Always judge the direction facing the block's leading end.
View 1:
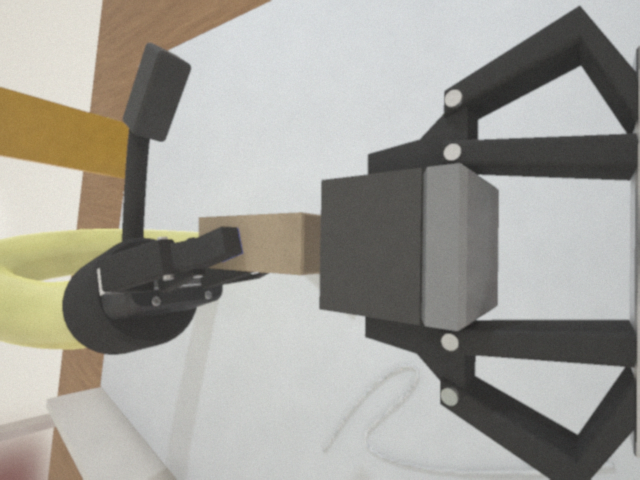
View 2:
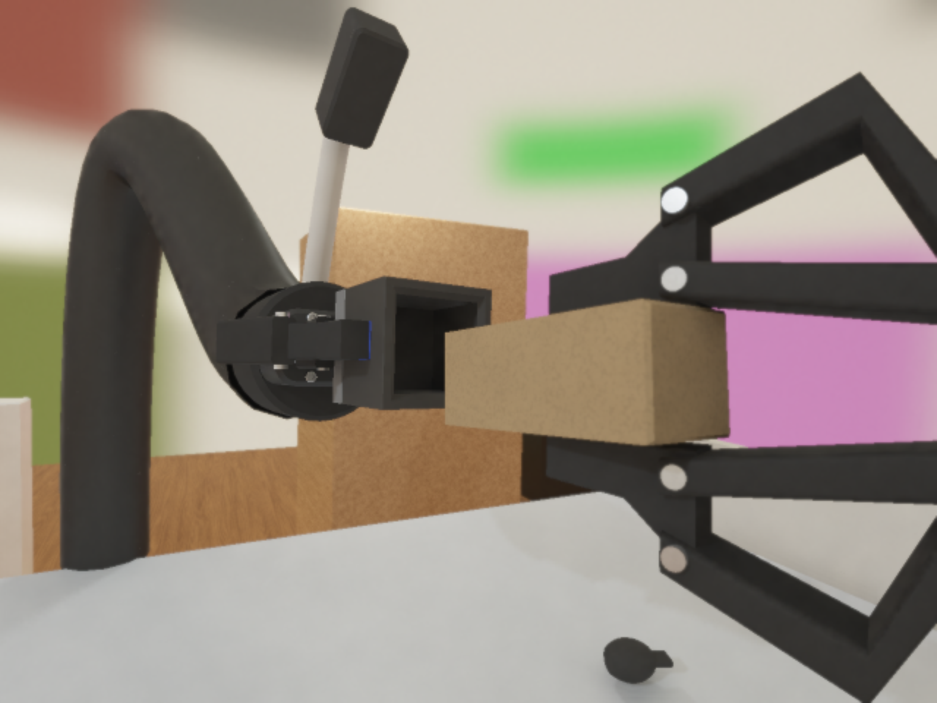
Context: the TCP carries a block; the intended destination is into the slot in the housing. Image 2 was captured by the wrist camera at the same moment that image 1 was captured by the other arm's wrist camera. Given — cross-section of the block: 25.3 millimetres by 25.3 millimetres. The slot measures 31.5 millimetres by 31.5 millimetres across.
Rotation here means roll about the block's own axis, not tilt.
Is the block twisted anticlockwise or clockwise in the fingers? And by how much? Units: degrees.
0 deg

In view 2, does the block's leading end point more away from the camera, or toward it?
Away
